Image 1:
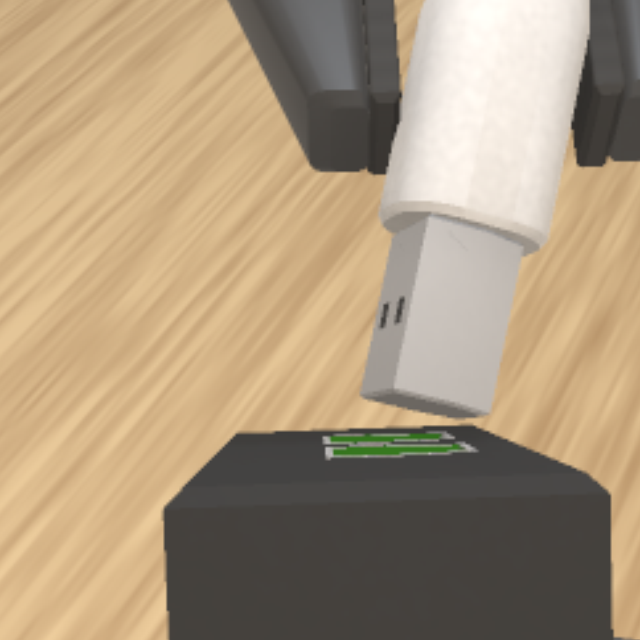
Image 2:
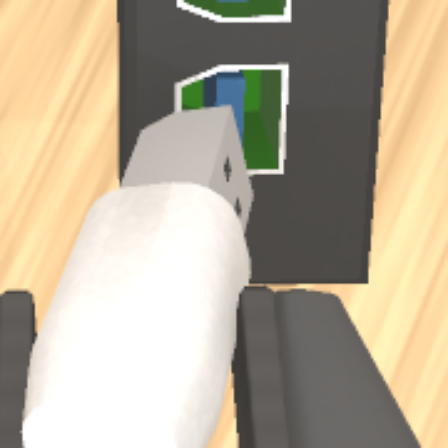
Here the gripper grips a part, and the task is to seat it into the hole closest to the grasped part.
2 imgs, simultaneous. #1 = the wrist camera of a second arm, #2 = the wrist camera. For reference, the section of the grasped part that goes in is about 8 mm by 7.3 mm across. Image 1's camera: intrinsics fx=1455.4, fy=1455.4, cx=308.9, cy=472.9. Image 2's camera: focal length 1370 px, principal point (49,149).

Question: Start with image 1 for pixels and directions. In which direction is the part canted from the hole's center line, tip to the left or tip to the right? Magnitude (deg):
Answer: Left, 13°
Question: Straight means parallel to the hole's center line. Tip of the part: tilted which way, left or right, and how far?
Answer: 13° to the left
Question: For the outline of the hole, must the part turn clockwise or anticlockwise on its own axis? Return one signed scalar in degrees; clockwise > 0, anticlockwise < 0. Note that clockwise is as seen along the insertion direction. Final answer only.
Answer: 14
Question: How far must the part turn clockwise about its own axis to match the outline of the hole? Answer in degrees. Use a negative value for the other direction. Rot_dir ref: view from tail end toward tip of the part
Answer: 14
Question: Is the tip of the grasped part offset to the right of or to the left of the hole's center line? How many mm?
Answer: Right, 2.7 mm
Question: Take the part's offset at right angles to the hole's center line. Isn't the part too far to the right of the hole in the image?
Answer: Yes
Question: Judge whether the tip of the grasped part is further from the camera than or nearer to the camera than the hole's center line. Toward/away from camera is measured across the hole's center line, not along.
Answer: Further
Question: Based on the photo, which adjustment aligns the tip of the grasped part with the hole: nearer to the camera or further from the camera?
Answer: Nearer
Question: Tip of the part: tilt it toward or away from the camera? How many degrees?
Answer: Away, 9°
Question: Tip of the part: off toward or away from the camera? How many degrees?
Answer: Toward, 9°
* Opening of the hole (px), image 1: (387,438)
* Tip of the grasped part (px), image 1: (425,406)
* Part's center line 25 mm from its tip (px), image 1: (497,54)
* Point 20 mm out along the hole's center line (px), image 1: (377,135)
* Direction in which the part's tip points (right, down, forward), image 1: [-0.20, 0.98, -0.05]
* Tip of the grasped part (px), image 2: (196,154)
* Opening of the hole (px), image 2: (230,120)
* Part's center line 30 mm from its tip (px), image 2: (114,419)
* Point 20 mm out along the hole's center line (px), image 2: (263,241)
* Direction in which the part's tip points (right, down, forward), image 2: [0.25, -0.51, 0.82]
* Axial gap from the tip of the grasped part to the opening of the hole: 1.9 mm
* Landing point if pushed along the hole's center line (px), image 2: (194,144)
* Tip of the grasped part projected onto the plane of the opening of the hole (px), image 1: (426,435)
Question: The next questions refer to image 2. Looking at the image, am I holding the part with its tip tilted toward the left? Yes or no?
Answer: No
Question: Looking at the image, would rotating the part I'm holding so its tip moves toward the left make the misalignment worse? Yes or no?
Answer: No
